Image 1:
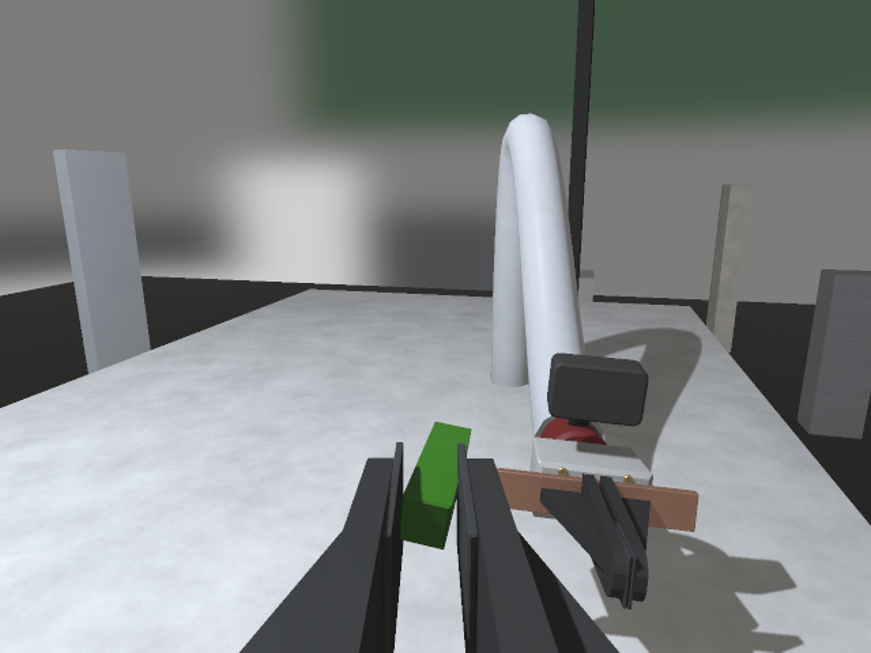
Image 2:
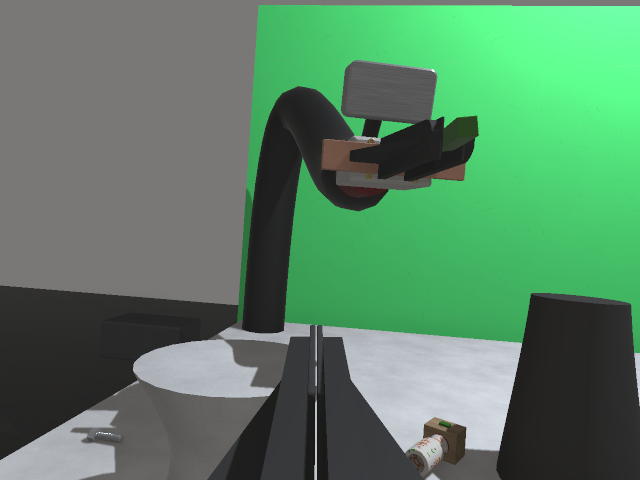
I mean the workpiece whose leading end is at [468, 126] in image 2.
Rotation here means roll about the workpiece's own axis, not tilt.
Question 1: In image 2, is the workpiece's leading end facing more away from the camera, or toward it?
toward
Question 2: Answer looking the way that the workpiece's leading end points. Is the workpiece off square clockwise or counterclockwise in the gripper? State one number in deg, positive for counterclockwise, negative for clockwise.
-9
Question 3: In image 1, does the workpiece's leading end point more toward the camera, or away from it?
away
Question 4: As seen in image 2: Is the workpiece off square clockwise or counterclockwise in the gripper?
counterclockwise
